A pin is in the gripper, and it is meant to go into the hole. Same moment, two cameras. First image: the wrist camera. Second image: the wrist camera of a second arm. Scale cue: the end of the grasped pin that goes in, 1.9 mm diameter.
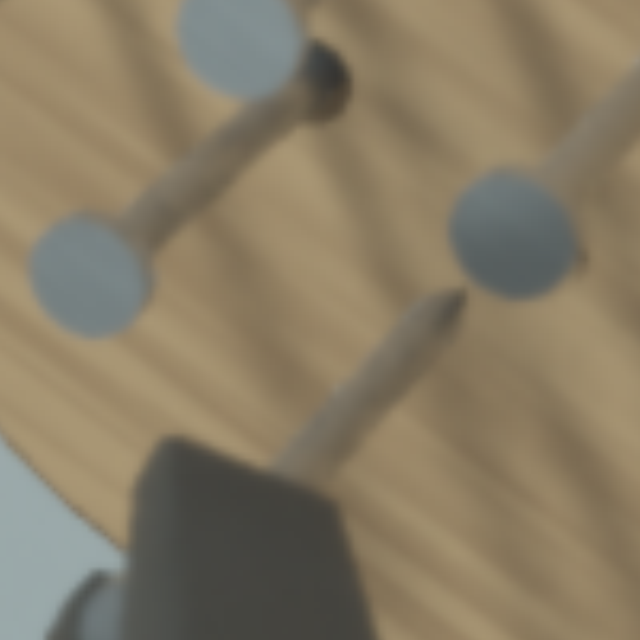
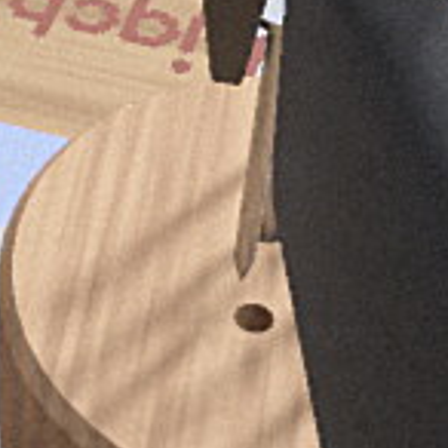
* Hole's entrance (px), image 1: [542, 253]
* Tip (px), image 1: [463, 289]
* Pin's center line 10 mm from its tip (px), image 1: [367, 395]
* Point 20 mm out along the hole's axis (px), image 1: [339, 482]
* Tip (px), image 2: [240, 280]
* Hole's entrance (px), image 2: [253, 318]
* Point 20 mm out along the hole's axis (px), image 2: [276, 142]
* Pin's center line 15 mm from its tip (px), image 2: [261, 149]
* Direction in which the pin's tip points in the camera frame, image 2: [-0.03, 0.75, 0.66]
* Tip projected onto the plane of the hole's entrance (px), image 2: [238, 303]
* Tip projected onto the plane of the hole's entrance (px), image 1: [490, 260]
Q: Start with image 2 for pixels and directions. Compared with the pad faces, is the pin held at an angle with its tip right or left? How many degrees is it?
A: 2.6° right
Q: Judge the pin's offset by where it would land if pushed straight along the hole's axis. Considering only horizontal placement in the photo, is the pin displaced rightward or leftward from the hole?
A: It's displaced leftward.
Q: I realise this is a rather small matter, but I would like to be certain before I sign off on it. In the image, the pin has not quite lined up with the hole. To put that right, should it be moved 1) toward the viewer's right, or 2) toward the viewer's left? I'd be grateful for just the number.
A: 1
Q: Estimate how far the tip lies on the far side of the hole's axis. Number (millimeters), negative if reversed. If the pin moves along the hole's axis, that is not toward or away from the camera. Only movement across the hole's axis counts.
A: 1.4
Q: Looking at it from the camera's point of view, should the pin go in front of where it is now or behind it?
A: front
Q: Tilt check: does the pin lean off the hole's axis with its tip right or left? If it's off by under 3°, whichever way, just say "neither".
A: neither
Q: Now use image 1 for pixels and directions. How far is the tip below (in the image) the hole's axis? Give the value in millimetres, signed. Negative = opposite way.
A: 0.6
